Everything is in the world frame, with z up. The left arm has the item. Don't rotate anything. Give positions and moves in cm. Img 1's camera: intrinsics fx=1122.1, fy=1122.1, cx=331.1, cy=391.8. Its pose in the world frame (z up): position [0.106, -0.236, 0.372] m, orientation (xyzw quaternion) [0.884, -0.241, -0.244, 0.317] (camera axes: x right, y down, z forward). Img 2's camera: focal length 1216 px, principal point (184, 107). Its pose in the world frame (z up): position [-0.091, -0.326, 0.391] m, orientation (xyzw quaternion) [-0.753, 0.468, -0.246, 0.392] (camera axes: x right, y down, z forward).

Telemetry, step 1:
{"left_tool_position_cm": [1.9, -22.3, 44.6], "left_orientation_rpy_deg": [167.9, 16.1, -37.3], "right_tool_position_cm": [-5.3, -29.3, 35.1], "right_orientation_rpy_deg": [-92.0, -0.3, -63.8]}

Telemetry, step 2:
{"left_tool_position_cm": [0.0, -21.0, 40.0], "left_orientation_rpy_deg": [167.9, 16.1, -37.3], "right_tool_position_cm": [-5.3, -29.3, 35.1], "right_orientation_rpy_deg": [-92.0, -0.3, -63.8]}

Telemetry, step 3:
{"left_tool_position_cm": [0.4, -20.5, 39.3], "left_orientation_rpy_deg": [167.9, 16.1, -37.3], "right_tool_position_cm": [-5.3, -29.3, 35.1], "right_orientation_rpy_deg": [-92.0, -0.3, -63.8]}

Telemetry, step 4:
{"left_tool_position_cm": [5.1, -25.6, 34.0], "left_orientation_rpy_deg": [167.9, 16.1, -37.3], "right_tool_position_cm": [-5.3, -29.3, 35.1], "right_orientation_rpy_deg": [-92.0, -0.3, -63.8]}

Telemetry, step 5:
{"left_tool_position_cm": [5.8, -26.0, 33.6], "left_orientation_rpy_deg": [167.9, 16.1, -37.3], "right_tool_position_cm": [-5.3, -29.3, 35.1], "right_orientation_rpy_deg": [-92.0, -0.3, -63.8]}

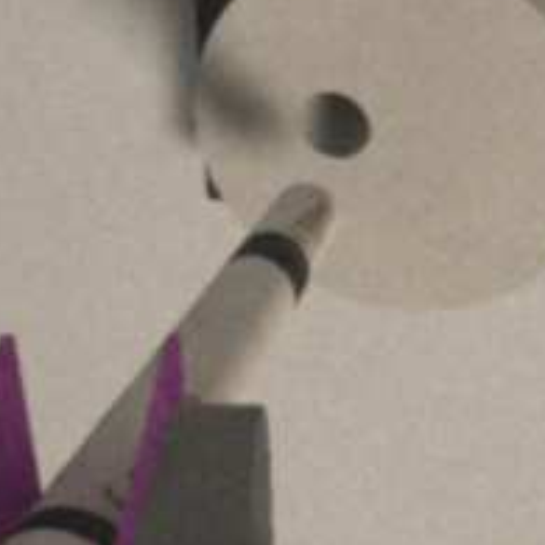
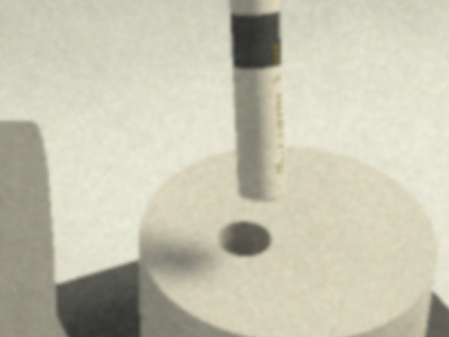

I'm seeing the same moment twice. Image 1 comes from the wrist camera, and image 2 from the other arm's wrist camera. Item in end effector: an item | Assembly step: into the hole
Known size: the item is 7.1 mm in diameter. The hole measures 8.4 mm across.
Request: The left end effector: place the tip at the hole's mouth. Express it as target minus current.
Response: [0.2, 0.3, -1.1]
